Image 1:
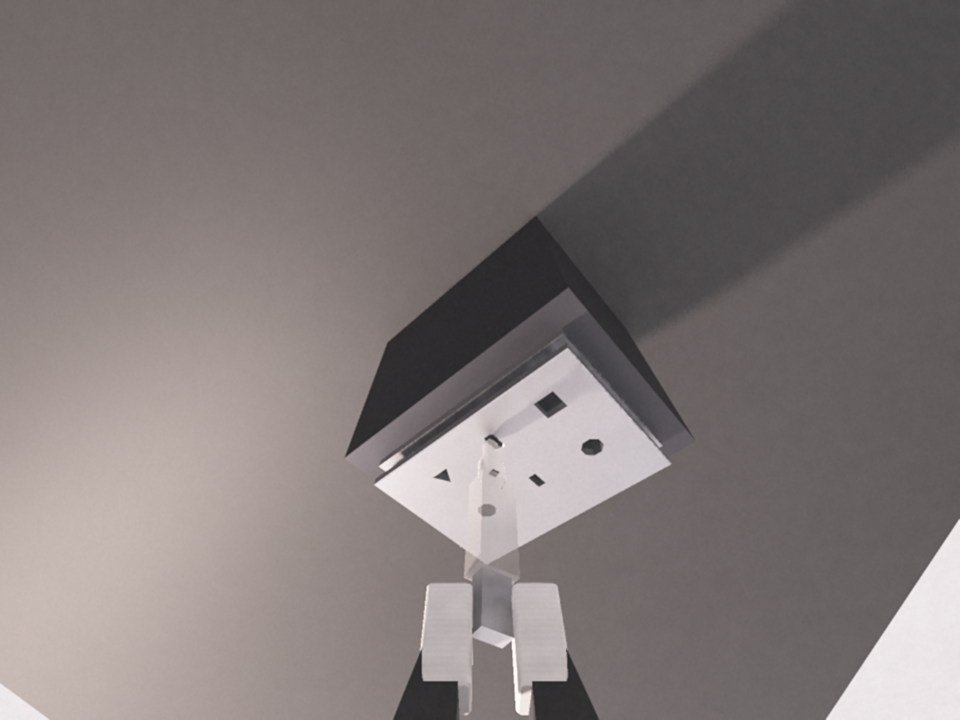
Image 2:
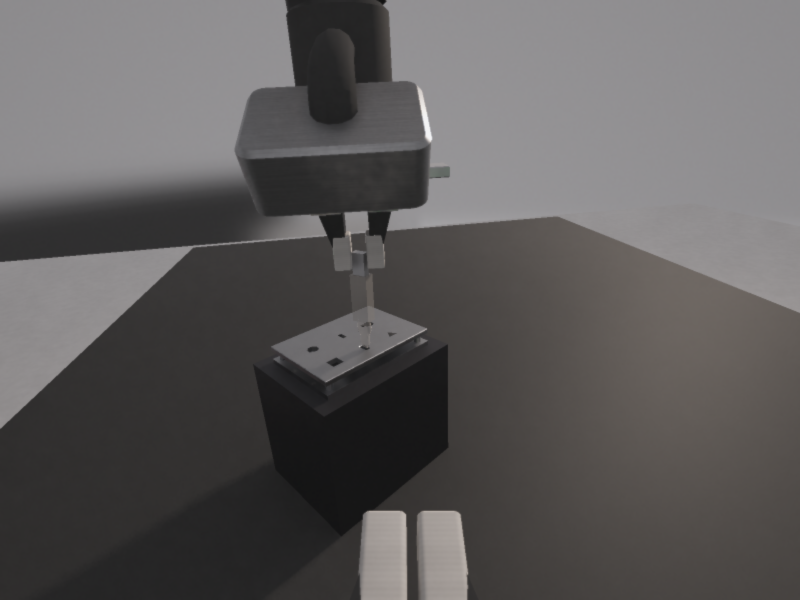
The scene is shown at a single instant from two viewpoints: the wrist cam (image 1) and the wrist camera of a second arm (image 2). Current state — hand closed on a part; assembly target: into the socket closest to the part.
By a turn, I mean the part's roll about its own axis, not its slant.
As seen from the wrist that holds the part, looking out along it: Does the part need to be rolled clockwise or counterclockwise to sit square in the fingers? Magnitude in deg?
31 deg counterclockwise
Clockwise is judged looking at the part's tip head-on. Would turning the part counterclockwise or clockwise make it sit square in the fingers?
clockwise
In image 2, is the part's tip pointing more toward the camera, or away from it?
away
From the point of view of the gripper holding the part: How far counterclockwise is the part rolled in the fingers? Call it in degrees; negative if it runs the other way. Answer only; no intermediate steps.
-31
